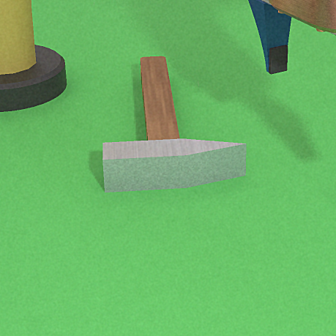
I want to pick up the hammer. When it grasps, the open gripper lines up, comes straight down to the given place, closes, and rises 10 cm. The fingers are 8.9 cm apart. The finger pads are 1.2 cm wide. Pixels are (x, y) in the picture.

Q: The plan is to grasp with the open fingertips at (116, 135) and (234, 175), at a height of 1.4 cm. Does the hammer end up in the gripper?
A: Yes
